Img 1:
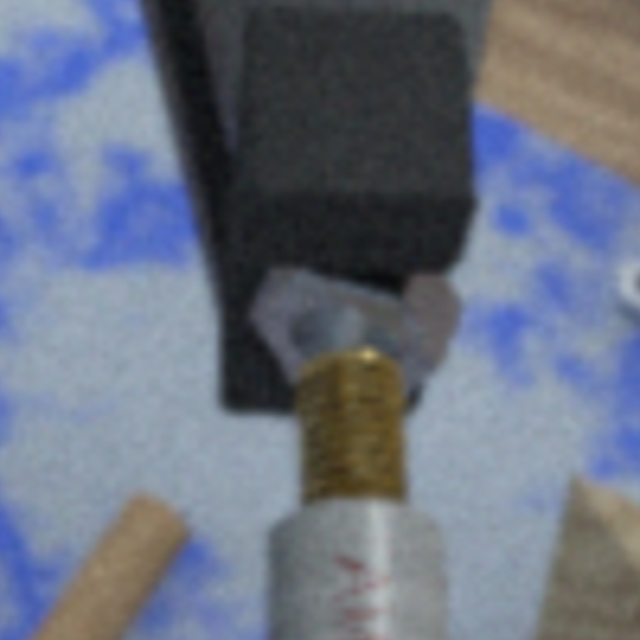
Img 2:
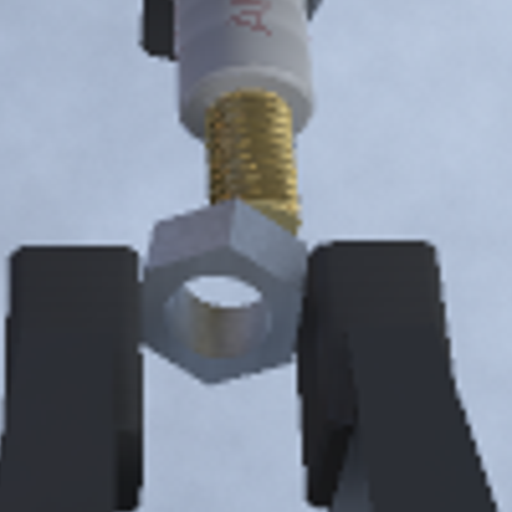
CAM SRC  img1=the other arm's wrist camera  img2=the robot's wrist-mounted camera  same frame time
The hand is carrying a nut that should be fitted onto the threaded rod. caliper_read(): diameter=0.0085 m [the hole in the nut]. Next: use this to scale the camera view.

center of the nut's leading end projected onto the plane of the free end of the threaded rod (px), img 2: (224,230)
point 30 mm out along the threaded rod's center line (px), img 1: (338,36)
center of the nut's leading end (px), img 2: (226,267)
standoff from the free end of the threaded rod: 4 mm
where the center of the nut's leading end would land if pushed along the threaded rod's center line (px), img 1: (345,389)
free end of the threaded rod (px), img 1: (350,373)
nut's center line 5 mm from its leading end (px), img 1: (364,296)
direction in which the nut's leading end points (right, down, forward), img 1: [-0.33, 0.78, -0.53]

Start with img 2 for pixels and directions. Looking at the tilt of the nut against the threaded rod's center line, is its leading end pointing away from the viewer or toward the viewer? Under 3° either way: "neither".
away

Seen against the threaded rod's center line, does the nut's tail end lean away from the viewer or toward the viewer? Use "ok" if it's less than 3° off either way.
toward
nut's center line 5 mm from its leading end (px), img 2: (220,304)

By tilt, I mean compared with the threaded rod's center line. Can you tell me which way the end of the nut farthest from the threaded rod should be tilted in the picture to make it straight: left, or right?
Right

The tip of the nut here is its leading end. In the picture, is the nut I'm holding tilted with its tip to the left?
No
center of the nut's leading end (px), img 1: (344,345)
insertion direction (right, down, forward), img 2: [0.00, -0.79, 0.62]
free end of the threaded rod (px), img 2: (255,229)

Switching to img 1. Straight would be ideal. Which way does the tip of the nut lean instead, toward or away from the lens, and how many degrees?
Toward the lens, 12°
